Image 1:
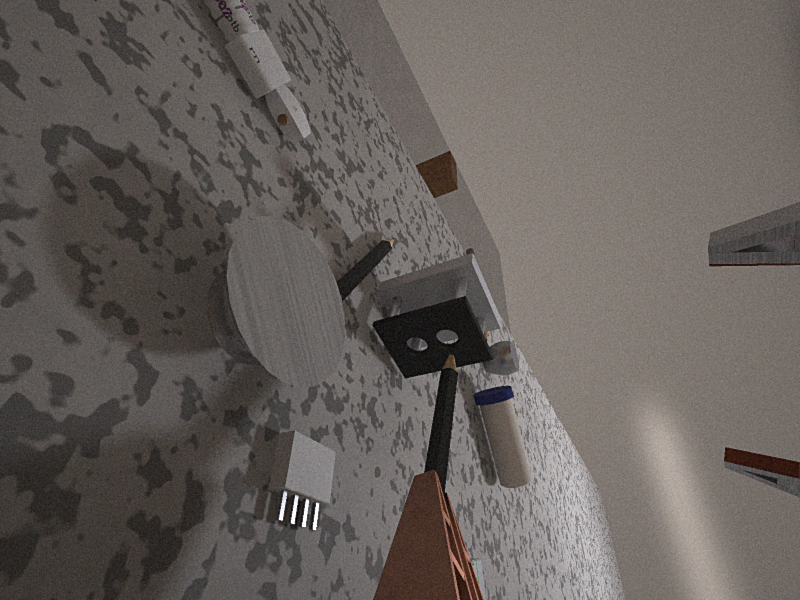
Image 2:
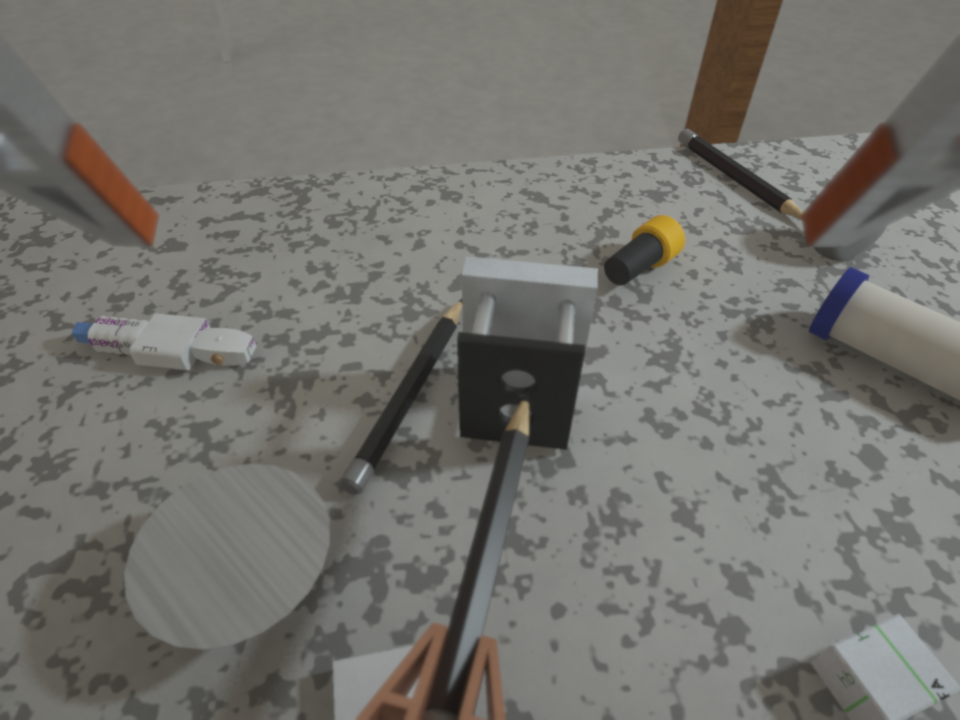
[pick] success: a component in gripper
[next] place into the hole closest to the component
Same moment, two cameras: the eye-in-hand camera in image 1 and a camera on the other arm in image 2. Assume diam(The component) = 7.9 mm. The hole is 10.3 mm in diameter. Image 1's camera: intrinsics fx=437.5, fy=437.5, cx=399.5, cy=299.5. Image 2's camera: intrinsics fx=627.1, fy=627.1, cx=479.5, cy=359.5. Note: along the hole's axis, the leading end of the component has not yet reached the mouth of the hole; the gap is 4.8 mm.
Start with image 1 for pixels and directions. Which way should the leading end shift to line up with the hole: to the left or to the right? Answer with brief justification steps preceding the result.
Leading end at (452, 351), hole at (446, 339)
Gap along the axis ≈ 4.8 mm
Pushed straight in, it lands at (453, 343)
Its miss has a component of 6.8 px to the right
Scale that way ≈ 2.24 px/mm
Offset = 6.8 / 2.24 = 3.0 mm
Answer: left
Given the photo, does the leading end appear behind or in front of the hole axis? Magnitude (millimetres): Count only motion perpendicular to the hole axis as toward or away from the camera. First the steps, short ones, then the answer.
Image 1: leading end at (452, 351), hole at (446, 339)
Image 2: leading end at (527, 393), hole at (517, 384)
Let g be the gap along the axis, d the offset away from image 1's camera, and s the offset to the right in image 1
s ≈ 3.1 mm
In image 1 it looks 4.5 mm out along the axis: 0.66 g + 0.76 d - 0.01 s = 4.5
In image 2 it looks 3.0 mm across the axis (right is positive): 0.9 d + 0.44 s = 3.0
Solving: g = 4.8 mm, d = 1.8 mm
Answer: 1.8 mm behind
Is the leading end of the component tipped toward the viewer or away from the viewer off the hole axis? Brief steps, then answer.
Leading end at (452, 351)
50 mm back along its center line: (440, 436)
If it were straight, that would be at (440, 446)
The difference has a component of 9.5 px toward the viewer
At about 1.78 px/mm, that's 9.5 / 1.78 = 5.3 mm
Its rear end leans asin(5.3 / 50) = 6° that way, so its leading end points away from the viewer
Answer: away
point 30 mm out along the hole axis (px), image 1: (439, 389)
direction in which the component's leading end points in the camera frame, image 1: [0.18, -0.49, 0.85]
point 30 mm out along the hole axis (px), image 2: (506, 470)
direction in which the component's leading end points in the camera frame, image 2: [0.24, -0.67, 0.70]
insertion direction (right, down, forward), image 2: [0.14, -0.72, 0.68]
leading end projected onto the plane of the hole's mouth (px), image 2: (528, 381)
